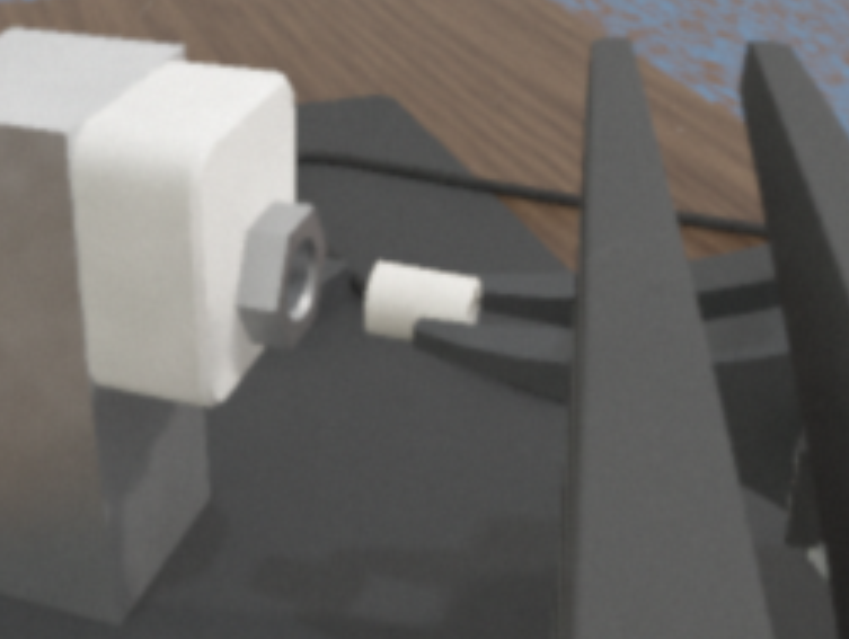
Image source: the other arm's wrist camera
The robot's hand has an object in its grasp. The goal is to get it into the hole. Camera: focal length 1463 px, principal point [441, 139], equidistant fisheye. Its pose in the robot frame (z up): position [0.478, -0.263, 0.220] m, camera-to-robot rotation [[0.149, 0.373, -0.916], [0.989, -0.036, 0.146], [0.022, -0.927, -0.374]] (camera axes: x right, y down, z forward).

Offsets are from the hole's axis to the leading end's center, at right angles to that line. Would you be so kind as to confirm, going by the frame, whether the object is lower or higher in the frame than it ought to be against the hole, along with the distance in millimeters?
Lower, 1.6 mm

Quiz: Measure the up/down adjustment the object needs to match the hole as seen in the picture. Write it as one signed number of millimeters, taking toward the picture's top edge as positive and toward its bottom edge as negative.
+1.6 mm

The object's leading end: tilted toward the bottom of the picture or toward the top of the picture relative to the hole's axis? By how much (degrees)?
Up, 2°

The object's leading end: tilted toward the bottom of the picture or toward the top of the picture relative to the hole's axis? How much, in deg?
Up, 2°

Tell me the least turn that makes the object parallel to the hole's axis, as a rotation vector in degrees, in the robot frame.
[3, -1, -2]

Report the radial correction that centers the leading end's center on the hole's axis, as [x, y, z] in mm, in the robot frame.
[-3.2, 1.4, -0.1]

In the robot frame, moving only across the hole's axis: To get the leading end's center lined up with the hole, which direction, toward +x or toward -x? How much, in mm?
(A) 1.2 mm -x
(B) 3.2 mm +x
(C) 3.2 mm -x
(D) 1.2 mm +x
C

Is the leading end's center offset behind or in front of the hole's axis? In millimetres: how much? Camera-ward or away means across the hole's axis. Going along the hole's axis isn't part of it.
Can't tell exactly from this view: somewhere between 9.0 mm in front and 1.0 mm behind. I'd look again from closer, or from another side.

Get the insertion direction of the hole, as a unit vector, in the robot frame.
[-0.41, -0.91, 0.00]
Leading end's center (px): [374, 297]
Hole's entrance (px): [302, 278]
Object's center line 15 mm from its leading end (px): [446, 310]
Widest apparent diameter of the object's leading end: 70 px
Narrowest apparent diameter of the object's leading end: 15 px
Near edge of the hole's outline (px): [291, 276]
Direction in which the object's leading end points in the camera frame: [-0.97, -0.16, 0.19]
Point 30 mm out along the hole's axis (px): [441, 299]

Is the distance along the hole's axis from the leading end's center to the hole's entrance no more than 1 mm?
No
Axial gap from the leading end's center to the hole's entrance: 16.9 mm
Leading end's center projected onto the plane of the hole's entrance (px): [296, 285]
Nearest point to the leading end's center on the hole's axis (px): [379, 290]
